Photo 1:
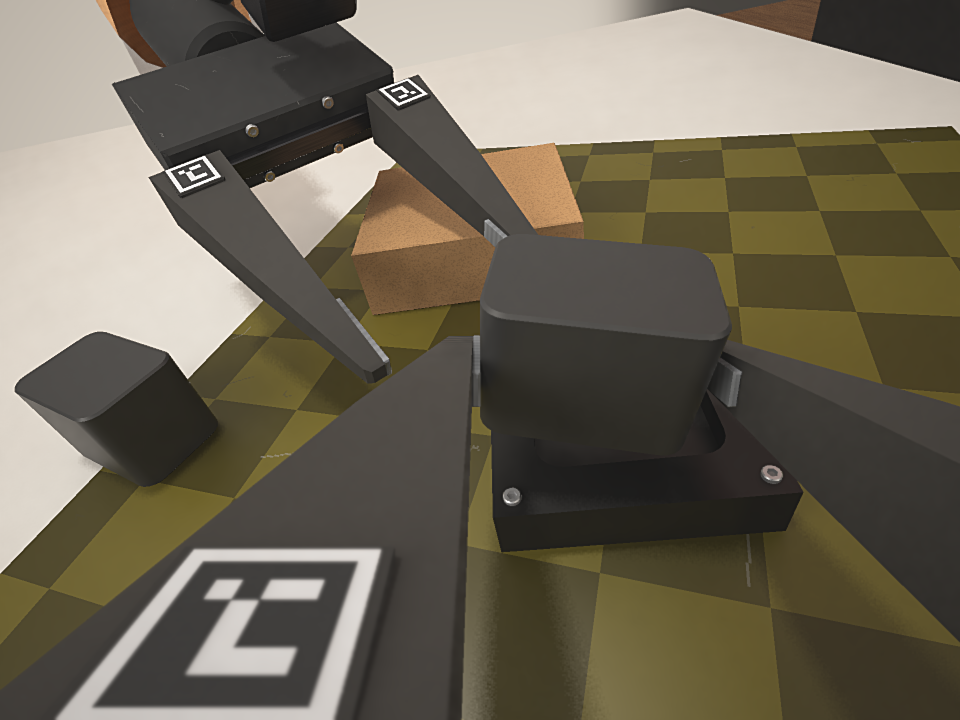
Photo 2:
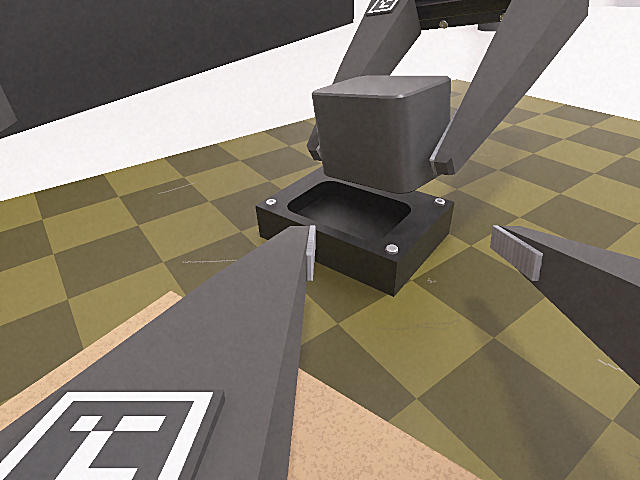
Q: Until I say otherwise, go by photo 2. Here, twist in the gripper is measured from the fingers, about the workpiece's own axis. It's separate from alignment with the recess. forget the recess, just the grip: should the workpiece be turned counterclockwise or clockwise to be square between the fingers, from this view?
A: counterclockwise

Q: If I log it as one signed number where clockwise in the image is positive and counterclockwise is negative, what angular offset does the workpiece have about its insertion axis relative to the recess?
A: 10°

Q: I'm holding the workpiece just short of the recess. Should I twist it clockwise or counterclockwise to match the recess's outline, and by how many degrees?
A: Counterclockwise, 10 degrees.

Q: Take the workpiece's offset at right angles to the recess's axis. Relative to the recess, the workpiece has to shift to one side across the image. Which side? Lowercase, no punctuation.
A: left

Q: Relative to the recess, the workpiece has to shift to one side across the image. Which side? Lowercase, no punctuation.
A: left

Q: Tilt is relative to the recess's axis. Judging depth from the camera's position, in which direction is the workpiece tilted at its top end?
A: Away from the camera's position

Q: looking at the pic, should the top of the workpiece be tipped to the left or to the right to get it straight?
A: right
